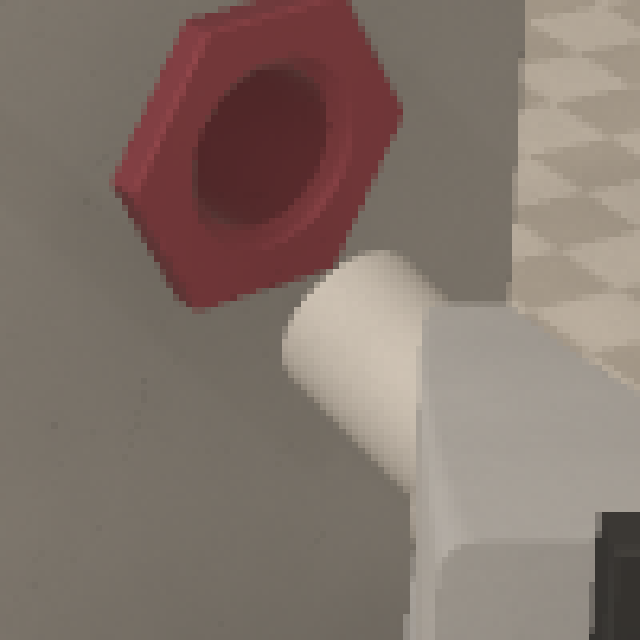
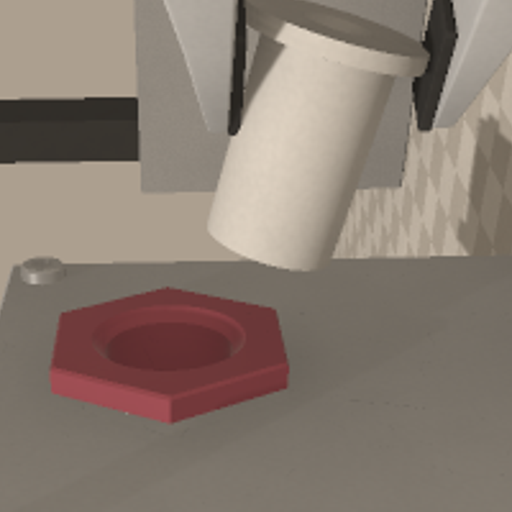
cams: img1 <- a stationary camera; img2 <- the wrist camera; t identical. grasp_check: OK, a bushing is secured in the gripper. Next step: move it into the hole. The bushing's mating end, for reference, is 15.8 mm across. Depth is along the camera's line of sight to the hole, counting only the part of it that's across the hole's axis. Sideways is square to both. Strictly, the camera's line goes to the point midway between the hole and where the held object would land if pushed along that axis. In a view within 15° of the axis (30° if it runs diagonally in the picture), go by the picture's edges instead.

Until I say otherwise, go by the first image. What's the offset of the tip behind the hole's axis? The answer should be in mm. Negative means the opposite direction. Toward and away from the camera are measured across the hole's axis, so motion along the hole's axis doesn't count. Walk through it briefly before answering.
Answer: The first image: tip at x=348, y=318, hole at x=273, y=153
The second image: tip at x=269, y=241, hole at x=168, y=336
Let g be the gap along the axis, d the offset away from the first image's camera, and s the offset downward in the first image
s ≈ 10.3 mm
In the first image it looks 13.7 mm out along the axis: 0.71 g + 0.7 d - 0.01 s = 13.7
In the second image it looks 12.5 mm across the axis (right is positive): 0.59 d + 0.81 s = 12.5
Solving: g = 12.5 mm, d = 7.0 mm
So: 7.0
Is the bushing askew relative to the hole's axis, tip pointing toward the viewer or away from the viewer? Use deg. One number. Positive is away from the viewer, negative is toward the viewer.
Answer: -9
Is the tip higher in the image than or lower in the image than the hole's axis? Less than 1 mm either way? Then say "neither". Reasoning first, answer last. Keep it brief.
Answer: Tip at x=348, y=318, hole at x=273, y=153
Gap along the axis ≈ 12.3 mm
Pushed straight in, it lands at x=267, y=272
Its miss has a component of 107.0 px toward the bottom of the picture
Scale that way ≈ 10.39 px/mm
Offset = 107.0 / 10.39 = 10.3 mm
So: Lower
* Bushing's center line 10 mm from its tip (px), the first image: x=412, y=381
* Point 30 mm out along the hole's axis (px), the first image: x=479, y=263
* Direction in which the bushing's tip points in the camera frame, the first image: [-0.59, -0.55, 0.60]
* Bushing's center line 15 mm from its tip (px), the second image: x=307, y=119
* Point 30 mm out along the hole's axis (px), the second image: x=163, y=92
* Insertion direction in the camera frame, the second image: [0.01, 0.83, 0.56]
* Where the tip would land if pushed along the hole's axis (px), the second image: x=266, y=335
